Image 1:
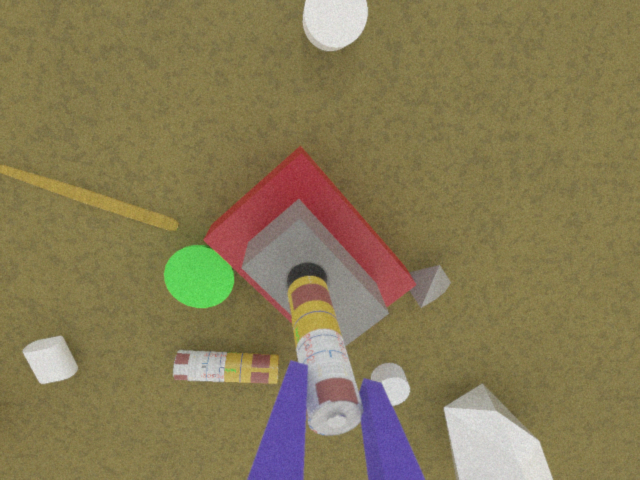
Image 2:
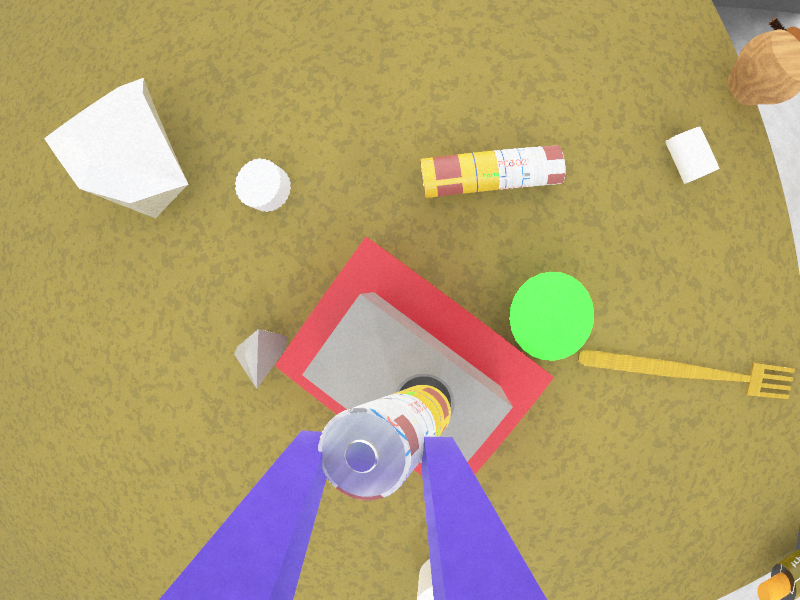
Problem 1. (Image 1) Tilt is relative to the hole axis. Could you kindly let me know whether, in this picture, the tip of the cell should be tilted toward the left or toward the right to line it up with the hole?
The tip should be tilted toward the right.
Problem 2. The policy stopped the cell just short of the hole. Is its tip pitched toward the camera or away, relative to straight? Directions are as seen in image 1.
Its tip is pitched toward the camera.
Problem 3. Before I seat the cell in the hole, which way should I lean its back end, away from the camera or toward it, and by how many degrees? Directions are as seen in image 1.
Toward the camera, by 11 degrees.
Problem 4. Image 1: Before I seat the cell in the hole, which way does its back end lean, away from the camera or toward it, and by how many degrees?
Away from the camera, by 11 degrees.
